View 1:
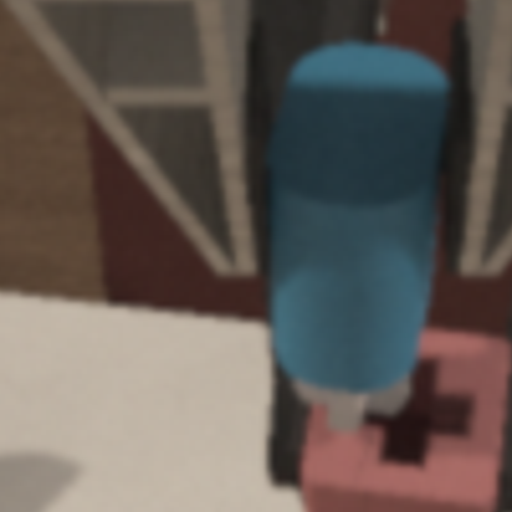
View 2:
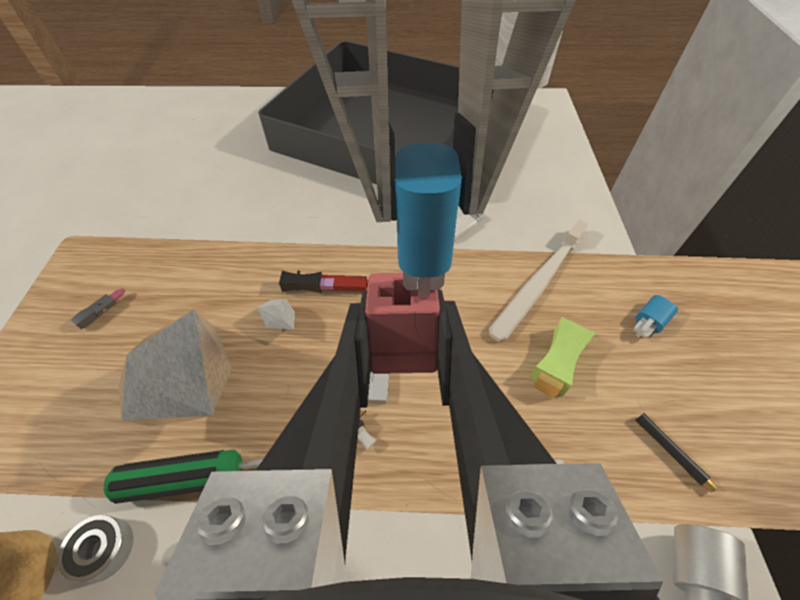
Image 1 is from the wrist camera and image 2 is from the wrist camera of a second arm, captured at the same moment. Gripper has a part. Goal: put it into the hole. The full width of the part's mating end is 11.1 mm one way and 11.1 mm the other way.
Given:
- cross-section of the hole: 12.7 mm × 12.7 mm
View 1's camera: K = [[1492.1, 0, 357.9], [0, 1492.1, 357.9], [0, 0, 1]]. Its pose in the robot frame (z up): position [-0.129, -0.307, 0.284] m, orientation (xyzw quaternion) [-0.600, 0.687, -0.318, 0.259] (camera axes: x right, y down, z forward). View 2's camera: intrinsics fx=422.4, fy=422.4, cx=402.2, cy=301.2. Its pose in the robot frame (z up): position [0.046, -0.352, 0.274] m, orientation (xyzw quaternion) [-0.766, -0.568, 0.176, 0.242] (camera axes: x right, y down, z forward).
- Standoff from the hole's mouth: 1.0 mm
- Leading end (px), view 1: (351, 398)
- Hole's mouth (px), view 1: (408, 407)
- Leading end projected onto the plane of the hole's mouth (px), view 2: (423, 289)
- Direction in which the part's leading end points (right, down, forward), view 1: [-0.02, 0.65, 0.76]
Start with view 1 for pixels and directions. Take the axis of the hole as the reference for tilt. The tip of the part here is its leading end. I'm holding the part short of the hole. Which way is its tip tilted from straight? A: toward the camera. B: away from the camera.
A
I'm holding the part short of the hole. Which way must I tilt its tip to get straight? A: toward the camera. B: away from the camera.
B
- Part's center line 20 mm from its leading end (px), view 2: (425, 228)
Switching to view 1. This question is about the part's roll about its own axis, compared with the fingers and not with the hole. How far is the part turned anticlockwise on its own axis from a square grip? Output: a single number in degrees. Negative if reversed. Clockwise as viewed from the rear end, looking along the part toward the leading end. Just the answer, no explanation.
-9
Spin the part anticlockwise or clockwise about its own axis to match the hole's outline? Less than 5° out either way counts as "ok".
ok
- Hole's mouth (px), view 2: (402, 290)
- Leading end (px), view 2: (423, 286)
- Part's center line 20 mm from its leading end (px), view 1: (355, 260)
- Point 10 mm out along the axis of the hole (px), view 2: (401, 259)
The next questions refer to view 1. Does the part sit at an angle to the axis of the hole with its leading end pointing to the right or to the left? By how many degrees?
Left, 1°
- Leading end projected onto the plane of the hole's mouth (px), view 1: (351, 403)
